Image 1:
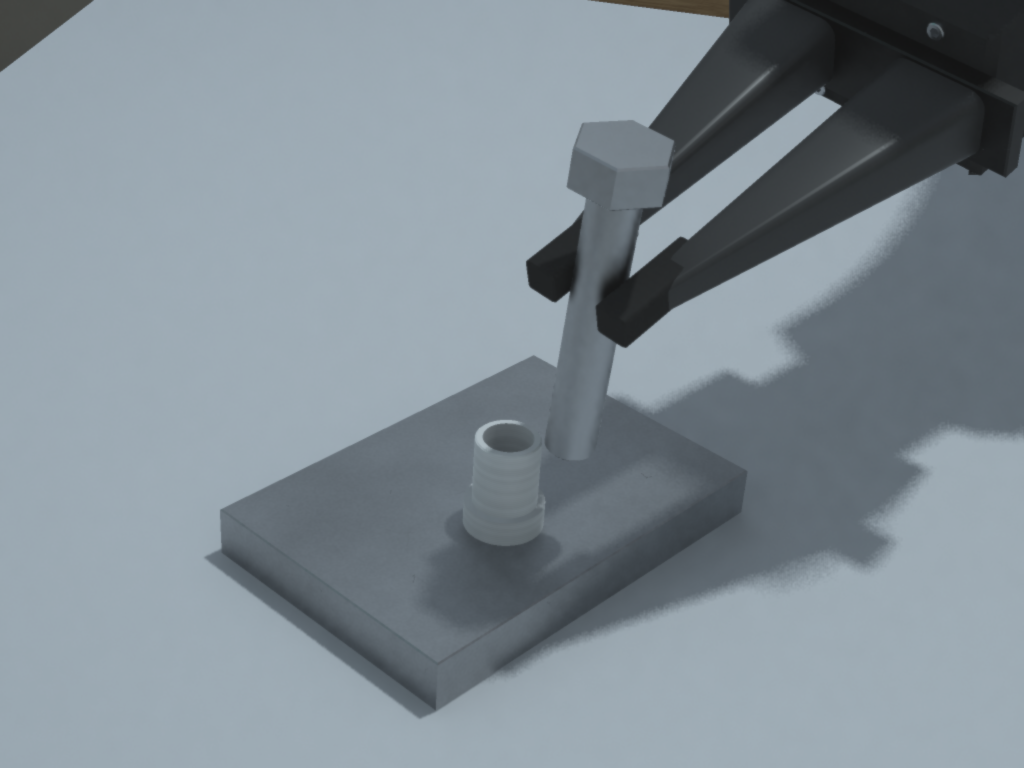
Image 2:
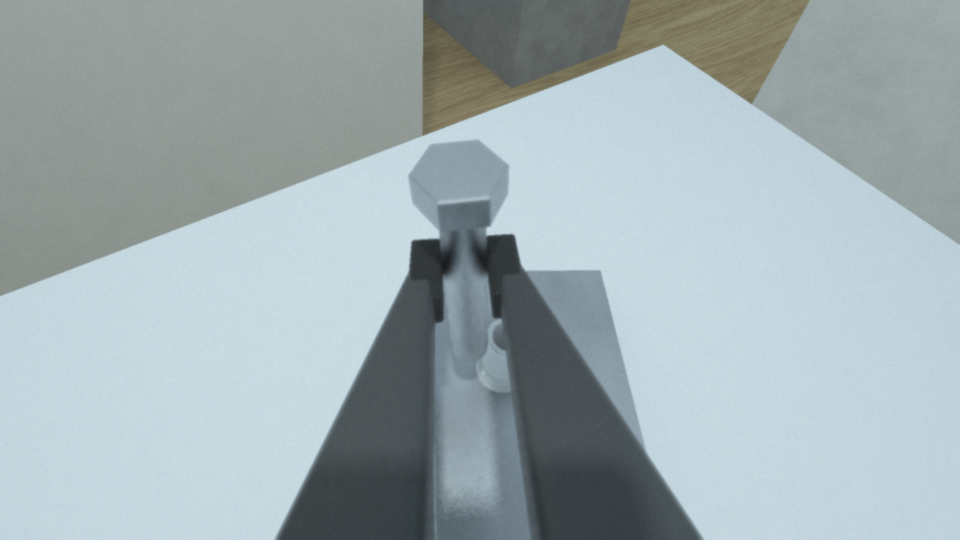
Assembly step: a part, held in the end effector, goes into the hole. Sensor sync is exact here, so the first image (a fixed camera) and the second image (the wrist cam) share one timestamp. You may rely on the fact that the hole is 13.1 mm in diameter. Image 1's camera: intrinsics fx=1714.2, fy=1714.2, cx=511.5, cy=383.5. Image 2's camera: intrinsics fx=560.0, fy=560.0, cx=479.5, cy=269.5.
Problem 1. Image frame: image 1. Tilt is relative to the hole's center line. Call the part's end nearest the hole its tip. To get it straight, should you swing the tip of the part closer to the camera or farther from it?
closer

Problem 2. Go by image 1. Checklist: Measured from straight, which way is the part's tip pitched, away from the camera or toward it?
The tip is pitched 4.3° away from the camera.

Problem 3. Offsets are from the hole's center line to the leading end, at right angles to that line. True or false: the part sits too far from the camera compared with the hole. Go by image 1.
False

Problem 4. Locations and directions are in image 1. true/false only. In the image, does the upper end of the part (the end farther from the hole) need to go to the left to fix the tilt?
true

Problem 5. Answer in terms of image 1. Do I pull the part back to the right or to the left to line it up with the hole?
left

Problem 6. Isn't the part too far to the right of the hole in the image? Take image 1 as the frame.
Yes
